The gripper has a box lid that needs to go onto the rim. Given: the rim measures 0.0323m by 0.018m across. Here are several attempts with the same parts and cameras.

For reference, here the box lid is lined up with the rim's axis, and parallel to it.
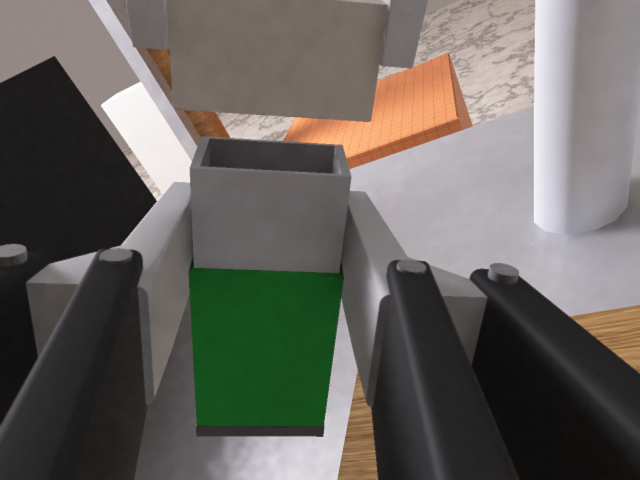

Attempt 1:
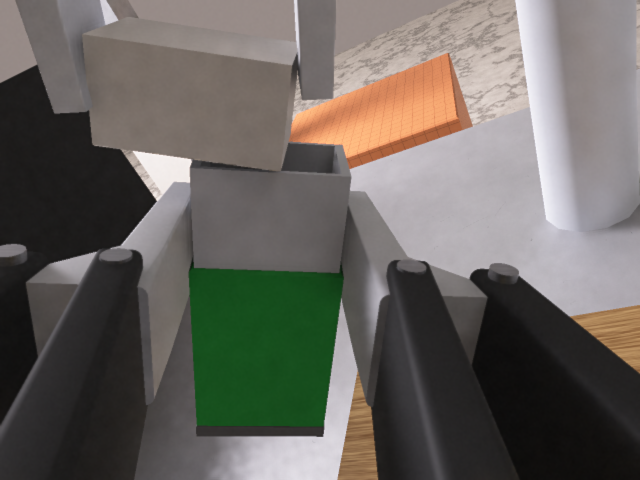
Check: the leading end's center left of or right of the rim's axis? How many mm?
left, 15.1 mm

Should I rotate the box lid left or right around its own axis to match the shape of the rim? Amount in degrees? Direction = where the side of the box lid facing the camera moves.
right, 6°

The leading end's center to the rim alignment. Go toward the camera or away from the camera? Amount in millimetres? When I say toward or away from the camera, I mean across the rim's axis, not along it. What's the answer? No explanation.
toward, 2.2 mm

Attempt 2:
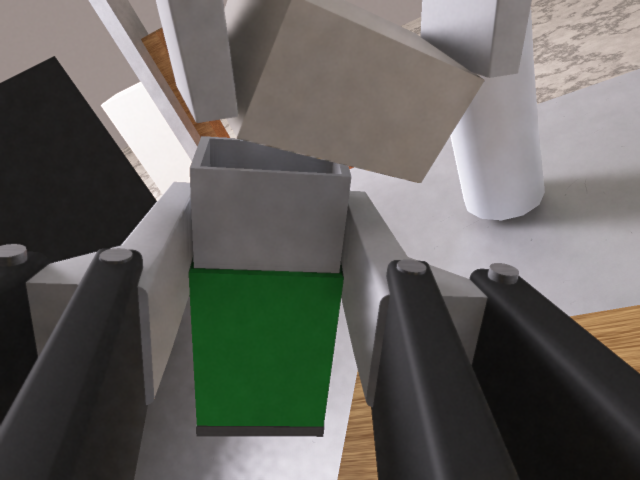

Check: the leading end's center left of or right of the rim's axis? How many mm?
right, 7.7 mm

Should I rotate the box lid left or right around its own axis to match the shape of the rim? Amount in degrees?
left, 21°

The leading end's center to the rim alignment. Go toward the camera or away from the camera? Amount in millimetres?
away, 17.2 mm

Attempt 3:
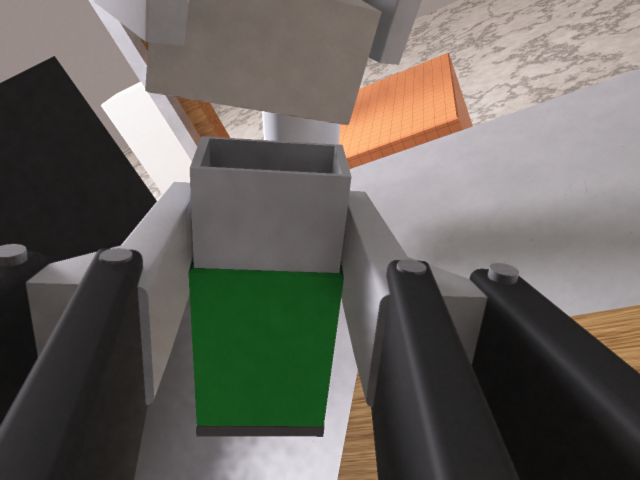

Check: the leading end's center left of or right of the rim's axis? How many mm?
left, 5.7 mm

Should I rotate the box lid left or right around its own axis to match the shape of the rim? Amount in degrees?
left, 10°

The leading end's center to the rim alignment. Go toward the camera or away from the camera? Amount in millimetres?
away, 3.3 mm

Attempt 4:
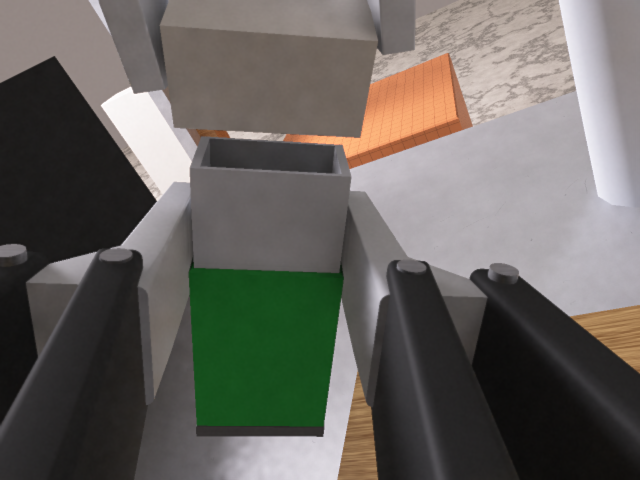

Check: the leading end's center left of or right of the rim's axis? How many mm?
left, 0.9 mm

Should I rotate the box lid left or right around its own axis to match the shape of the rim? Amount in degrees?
0°

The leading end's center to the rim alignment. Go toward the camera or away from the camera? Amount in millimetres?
toward, 3.8 mm

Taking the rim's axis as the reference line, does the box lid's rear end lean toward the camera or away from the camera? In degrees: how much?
toward, 16°

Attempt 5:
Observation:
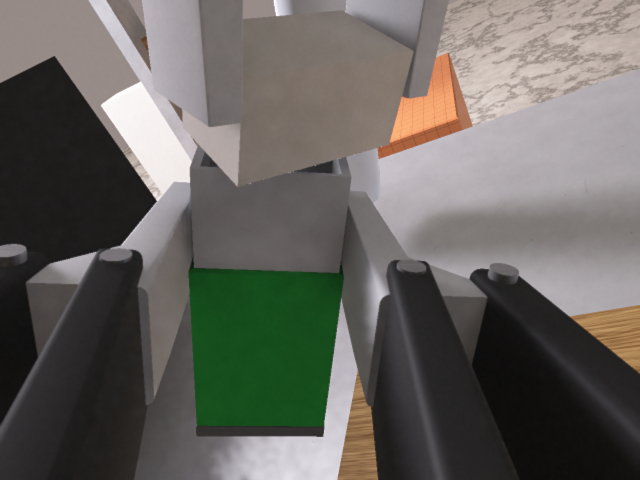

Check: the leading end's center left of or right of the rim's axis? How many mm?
right, 3.3 mm

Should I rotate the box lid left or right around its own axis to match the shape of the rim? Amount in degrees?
left, 34°

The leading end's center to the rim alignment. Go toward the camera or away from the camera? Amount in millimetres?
away, 2.6 mm

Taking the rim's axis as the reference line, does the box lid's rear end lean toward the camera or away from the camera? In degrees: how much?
toward, 10°

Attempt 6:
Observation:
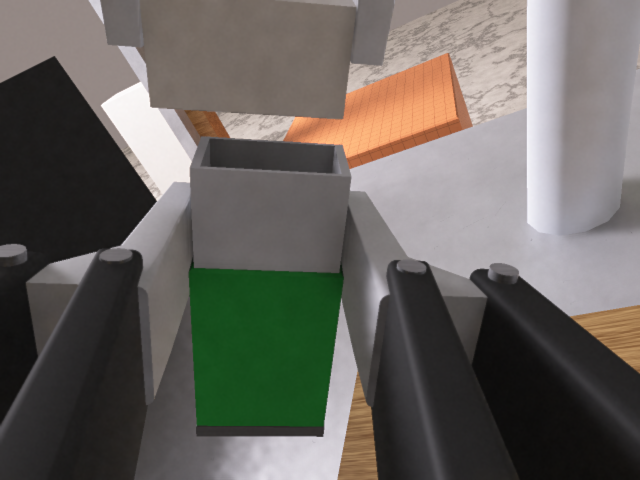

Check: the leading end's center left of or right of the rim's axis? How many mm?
left, 4.8 mm

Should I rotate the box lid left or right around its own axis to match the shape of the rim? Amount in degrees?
0°

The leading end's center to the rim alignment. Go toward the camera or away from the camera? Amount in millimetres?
toward, 3.5 mm

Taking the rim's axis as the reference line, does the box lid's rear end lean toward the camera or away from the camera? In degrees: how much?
toward, 3°

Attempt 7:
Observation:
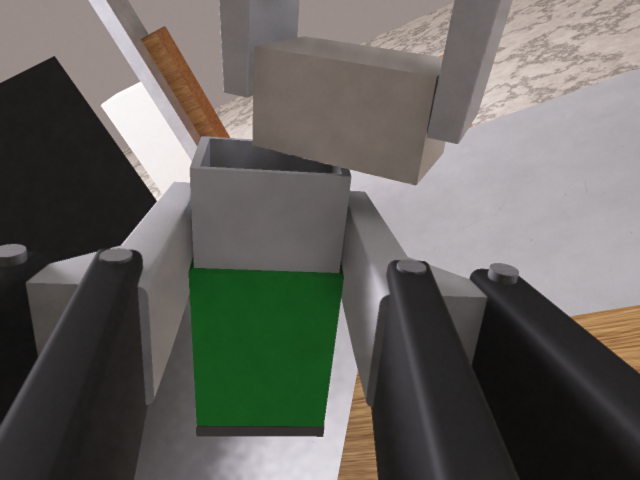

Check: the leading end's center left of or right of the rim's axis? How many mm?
right, 16.7 mm

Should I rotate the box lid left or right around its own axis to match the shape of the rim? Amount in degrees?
right, 29°

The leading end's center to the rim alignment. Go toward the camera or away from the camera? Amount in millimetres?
toward, 3.0 mm

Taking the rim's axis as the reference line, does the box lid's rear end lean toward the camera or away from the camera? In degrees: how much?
away, 2°
